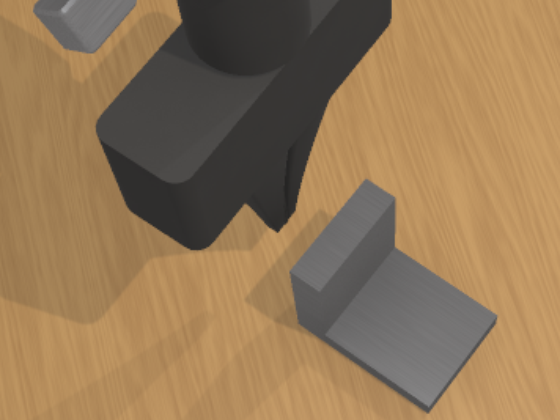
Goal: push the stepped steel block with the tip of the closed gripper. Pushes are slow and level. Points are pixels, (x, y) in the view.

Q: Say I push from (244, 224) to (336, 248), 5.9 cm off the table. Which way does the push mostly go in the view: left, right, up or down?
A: right

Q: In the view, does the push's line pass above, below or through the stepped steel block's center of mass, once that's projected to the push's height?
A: Through it

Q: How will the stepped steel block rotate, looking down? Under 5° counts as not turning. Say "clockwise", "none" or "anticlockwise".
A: none
